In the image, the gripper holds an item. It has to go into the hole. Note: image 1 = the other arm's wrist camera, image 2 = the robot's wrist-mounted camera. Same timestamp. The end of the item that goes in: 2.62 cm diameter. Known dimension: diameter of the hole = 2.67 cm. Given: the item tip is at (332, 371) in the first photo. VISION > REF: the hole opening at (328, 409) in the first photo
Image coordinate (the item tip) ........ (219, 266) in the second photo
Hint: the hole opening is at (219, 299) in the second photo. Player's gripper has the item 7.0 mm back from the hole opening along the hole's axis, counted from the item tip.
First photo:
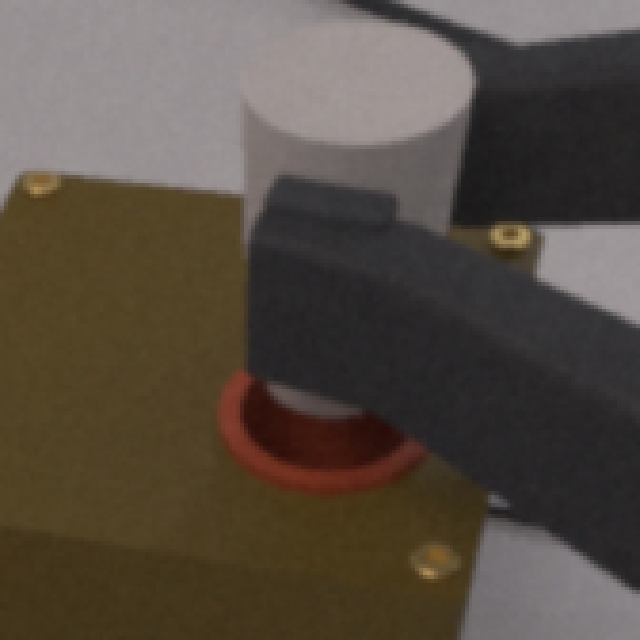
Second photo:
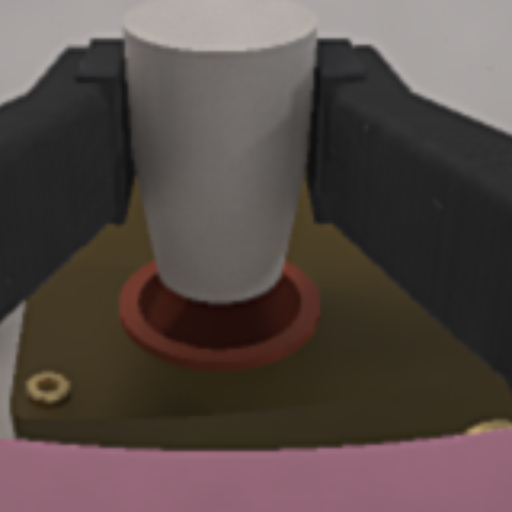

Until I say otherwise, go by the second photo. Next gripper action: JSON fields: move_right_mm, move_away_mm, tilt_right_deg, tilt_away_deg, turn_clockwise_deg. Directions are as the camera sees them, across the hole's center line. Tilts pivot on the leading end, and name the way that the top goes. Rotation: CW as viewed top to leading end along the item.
{"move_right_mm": 0.0, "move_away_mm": 0.1, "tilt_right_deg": 0, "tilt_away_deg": 0, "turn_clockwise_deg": 0}
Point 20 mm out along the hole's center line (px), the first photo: (338, 293)
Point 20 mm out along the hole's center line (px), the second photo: (220, 199)
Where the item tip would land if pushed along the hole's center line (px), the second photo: (219, 299)
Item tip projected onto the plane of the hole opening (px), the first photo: (328, 410)
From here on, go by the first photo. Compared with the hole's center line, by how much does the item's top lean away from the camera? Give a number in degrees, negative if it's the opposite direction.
0
